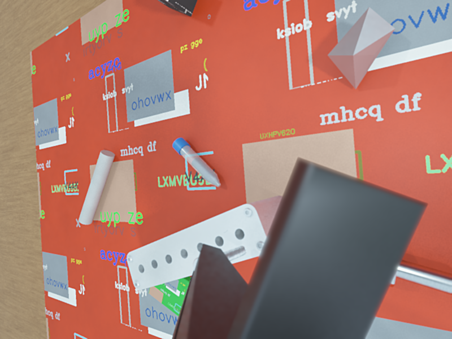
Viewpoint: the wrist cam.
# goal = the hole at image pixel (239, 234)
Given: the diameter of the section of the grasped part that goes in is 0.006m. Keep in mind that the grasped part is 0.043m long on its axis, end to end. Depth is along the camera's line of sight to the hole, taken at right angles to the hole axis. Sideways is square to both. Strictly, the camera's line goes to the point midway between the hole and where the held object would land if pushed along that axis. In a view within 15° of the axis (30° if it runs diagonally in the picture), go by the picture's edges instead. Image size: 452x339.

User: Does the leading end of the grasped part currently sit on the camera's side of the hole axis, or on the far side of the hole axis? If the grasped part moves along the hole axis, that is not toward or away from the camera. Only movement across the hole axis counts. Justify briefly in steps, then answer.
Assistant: Tip at [242, 250], hole at [239, 234]
Gap along the axis ≈ 7.8 mm
Pushed straight in, it lands at [248, 247]
Its miss has a component of 2.5 px towards the camera
Scale that way ≈ 1.31 px/mm
Offset = 2.5 / 1.31 = 1.9 mm
So: camera's side

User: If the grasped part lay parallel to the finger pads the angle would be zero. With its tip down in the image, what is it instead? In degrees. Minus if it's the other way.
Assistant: 0

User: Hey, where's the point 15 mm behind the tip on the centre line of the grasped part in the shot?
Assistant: [229, 255]

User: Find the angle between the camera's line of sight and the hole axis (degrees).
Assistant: 34°

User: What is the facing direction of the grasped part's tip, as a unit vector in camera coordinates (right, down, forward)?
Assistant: [0.52, 0.07, 0.85]

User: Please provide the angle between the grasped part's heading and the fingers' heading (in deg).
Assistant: 38°

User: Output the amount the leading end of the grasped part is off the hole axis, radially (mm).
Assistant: 9.8 mm
